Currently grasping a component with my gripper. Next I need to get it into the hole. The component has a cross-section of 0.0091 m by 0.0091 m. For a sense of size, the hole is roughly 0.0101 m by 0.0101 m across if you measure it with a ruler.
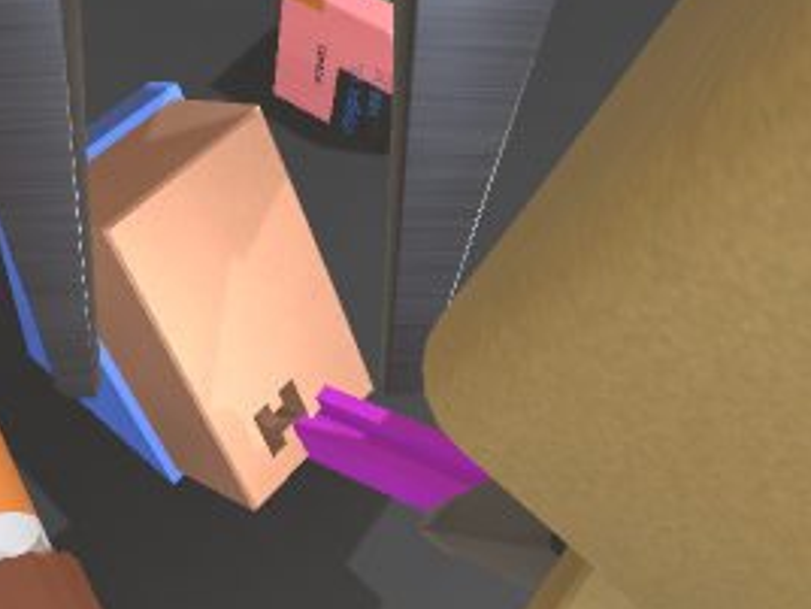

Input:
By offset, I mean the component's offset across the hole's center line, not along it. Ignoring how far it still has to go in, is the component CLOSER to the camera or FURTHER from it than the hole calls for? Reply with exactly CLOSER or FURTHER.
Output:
CLOSER

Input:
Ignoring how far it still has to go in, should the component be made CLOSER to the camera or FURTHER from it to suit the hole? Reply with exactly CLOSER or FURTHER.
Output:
FURTHER

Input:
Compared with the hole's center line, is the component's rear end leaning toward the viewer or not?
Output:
no

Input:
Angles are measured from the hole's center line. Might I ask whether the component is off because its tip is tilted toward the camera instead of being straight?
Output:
Yes

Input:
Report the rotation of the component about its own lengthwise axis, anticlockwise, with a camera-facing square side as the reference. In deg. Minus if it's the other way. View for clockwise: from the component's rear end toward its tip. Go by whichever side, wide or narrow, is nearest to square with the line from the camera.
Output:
-24

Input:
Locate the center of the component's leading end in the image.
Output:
(317, 422)

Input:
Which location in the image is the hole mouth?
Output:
(282, 418)

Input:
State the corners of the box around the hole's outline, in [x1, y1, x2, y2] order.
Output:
[254, 380, 309, 456]

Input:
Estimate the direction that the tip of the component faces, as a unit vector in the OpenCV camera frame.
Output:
[-0.72, -0.29, 0.63]

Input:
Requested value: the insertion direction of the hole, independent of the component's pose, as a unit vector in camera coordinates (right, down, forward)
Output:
[-0.64, -0.24, 0.73]

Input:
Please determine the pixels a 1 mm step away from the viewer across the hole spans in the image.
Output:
4.0

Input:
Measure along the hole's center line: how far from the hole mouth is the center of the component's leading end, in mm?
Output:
9.6 mm

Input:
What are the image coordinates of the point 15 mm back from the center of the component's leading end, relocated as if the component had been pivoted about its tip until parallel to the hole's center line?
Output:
(385, 449)

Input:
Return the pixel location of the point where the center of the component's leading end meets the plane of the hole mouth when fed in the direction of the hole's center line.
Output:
(278, 406)
